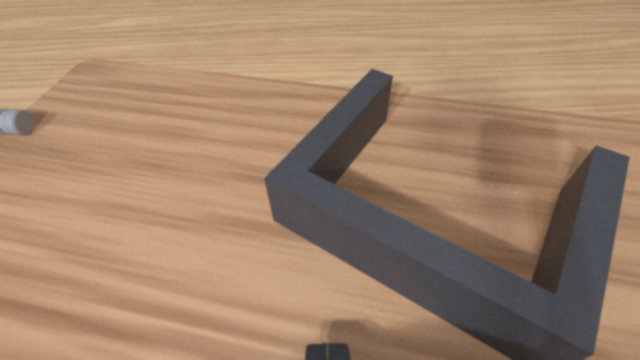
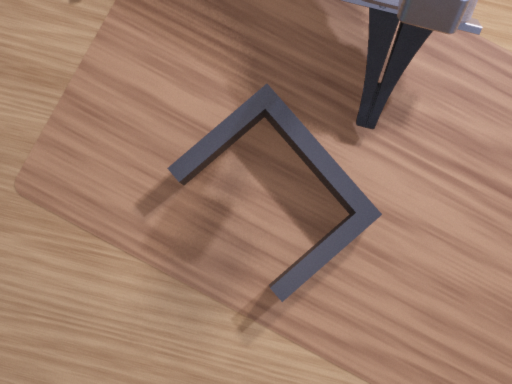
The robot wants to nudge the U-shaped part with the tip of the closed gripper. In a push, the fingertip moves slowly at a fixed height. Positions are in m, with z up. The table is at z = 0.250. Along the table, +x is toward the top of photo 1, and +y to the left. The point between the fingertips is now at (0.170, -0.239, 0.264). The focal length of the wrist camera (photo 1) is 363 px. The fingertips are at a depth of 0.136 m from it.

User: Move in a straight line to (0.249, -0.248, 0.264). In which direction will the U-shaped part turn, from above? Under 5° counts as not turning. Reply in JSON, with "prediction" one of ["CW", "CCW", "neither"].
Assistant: {"prediction": "CW"}
